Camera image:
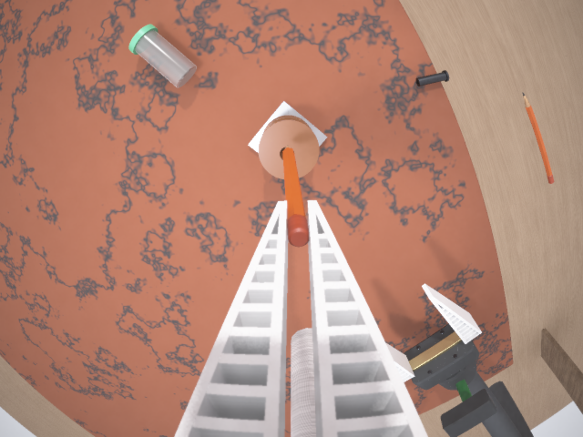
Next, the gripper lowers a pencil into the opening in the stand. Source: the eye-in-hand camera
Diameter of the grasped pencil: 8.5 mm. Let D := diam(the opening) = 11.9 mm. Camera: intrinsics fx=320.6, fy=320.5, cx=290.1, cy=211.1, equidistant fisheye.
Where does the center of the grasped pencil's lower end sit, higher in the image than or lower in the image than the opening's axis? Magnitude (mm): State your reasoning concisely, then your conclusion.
Leading end at [287, 145], opening at [287, 154]
Gap along the axis ≈ 12.7 mm
Pushed straight in, it lands at [287, 142]
Its miss has a component of 11.2 px toward the top of the picture
Scale that way ≈ 1.23 px/mm
Offset = 11.2 / 1.23 = 9.1 mm
Answer: higher, 9.1 mm
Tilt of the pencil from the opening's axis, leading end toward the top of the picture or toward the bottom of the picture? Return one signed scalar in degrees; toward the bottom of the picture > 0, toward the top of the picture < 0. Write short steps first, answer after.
Leading end at [287, 145]
50 mm back along its center line: [290, 167]
If it were straight, that would be at [289, 160]
The difference has a component of 7.2 px toward the bottom of the picture
At about 1.61 px/mm, that's 7.2 / 1.61 = 4.5 mm
Its back end leans asin(4.5 / 50) = 5° that way, so its leading end points toward the top of the picture
Answer: -5
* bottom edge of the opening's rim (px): [287, 161]
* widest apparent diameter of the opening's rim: 15 px
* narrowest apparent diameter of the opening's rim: 14 px
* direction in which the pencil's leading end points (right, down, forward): [-0.04, -0.46, 0.89]
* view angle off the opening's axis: 12°
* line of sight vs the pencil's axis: 16°
